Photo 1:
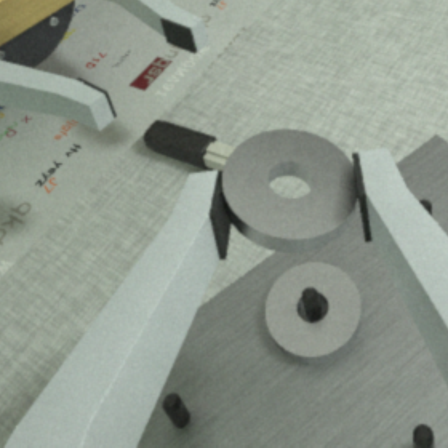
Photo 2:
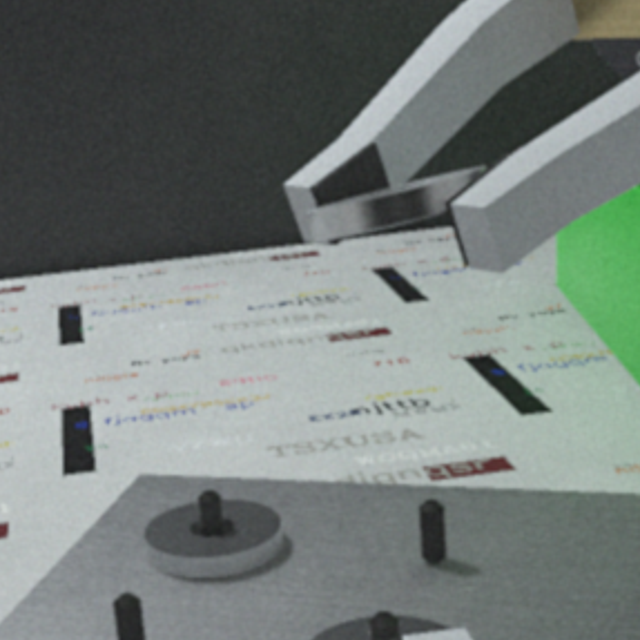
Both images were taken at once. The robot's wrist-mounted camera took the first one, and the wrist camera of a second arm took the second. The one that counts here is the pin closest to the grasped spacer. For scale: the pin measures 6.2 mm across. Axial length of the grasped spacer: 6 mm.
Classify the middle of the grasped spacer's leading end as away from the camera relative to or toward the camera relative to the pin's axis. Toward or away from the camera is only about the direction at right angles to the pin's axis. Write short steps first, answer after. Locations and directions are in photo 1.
Photo 1: bottom at [289, 193], pin at [309, 293]
Photo 2: bottom at [402, 218], pin at [383, 614]
Let g be the gap along the axis, d the offset away from photo 1's camera, and s the offset to the right in photo 1
s ≈ 1.3 mm
In photo 1 it looks 24.2 mm out along the axis: 0.49 g + 0.87 d = 24.2
In photo 2 it looks 74.5 mm out along the axis: 0.88 g - 0.38 d + 0.29 s = 74.5
Solving: g = 77.4 mm, d = -15.8 mm
Answer: Toward
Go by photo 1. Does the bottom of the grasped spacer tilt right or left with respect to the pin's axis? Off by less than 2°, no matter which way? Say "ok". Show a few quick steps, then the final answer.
Bottom at [289, 193]
10 mm back along its center line: [292, 168]
If it were straight, that would be at [283, 169]
The difference has a component of 9.3 px right
At about 3.99 px/mm, that's 9.3 / 3.99 = 2.3 mm
Its rear end leans asin(2.3 / 10) = 13° that way, so its bottom points left
Answer: Left
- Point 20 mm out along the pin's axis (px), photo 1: [301, 262]
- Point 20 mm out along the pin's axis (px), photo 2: [378, 523]
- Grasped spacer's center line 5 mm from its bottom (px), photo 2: [396, 193]
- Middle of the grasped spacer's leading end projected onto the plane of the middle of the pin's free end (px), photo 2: [422, 582]
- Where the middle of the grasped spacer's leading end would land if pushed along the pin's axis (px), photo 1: [323, 335]
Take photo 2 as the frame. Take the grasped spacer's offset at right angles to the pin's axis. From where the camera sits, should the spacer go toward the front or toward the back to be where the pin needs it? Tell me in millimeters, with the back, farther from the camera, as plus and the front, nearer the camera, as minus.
-13.4 mm
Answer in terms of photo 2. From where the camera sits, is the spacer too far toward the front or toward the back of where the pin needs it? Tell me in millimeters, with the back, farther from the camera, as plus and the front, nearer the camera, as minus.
+13.4 mm
